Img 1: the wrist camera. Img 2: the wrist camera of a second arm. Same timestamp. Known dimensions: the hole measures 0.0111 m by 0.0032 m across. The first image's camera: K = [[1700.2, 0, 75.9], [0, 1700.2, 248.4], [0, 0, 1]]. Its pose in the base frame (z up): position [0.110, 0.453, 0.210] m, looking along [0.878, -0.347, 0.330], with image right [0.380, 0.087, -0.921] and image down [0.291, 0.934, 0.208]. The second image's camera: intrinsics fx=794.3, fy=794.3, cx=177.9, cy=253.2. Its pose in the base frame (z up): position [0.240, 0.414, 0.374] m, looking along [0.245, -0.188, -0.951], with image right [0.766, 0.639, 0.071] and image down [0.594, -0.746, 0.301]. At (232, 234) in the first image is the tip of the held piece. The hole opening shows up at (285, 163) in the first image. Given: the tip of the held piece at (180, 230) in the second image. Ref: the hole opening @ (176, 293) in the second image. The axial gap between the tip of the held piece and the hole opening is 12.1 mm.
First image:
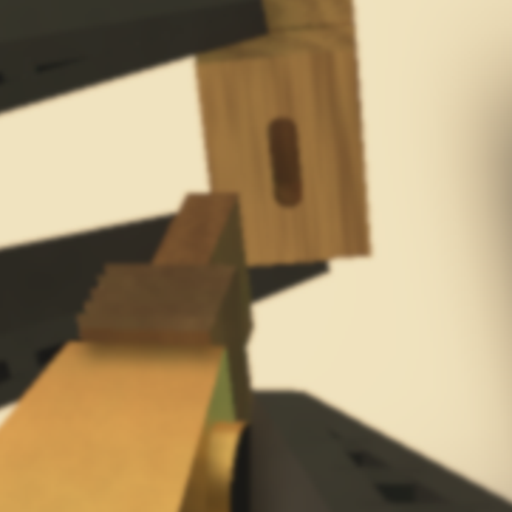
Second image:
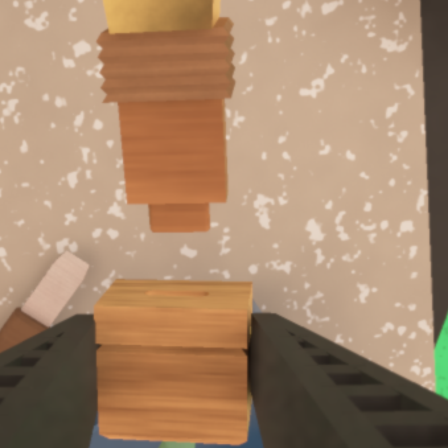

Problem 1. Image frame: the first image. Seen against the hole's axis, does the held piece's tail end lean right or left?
left
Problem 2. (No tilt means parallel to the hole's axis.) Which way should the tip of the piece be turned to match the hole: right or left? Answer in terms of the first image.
Left
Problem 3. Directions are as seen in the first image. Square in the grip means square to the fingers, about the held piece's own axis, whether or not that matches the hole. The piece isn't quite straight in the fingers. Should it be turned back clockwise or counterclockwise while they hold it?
It should be turned back clockwise, 9 degrees.
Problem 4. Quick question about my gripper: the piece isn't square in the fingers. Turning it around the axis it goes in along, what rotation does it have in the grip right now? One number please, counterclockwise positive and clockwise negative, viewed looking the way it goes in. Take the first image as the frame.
9°
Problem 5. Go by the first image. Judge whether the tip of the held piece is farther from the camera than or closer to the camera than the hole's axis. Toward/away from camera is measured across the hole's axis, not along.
farther
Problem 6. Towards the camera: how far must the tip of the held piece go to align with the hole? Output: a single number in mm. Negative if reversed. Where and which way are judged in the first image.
2.2
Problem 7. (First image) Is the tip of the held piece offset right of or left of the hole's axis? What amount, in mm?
5.3 mm left
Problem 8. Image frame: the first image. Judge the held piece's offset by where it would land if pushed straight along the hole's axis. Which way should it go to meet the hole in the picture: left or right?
Right
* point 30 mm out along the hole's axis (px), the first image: (284, 312)
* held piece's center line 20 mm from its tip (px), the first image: (188, 339)
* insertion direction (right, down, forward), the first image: [0.11, -0.50, 0.86]
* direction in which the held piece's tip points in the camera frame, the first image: [0.28, -0.49, 0.82]
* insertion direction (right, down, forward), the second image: [0.02, 0.97, 0.23]
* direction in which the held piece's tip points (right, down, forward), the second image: [0.06, 0.92, 0.39]
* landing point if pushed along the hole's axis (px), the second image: (181, 302)
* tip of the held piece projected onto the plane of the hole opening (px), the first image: (235, 179)
